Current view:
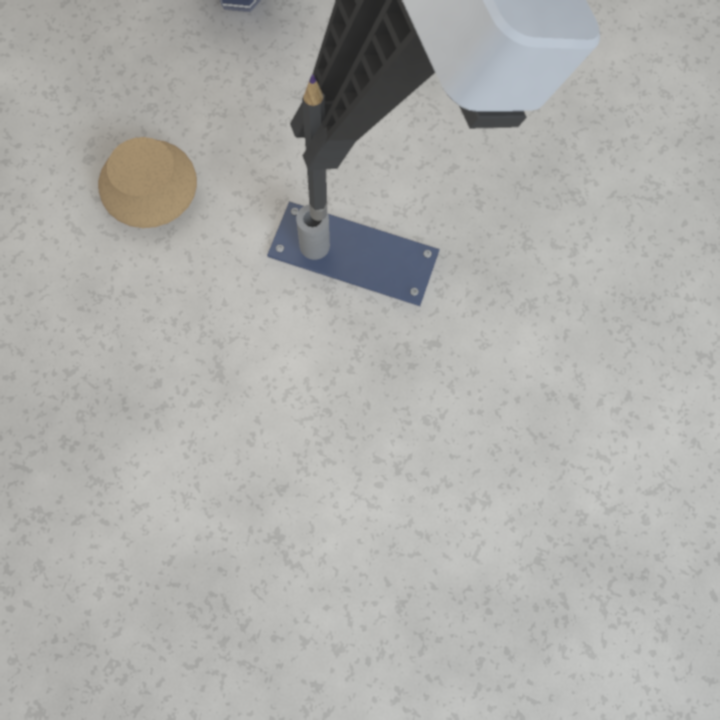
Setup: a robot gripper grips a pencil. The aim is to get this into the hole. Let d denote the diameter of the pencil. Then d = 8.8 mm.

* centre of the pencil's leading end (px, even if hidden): [318, 213]
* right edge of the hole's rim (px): [321, 217]
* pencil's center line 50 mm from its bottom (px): [316, 160]
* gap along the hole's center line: 11 mm
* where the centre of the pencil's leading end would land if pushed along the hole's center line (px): [319, 222]
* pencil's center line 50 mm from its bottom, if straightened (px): [315, 160]

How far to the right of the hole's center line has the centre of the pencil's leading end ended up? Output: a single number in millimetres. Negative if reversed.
3

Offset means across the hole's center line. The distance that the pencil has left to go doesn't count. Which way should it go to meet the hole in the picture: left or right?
Left

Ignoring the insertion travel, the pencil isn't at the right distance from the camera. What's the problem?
It's too close to the camera.
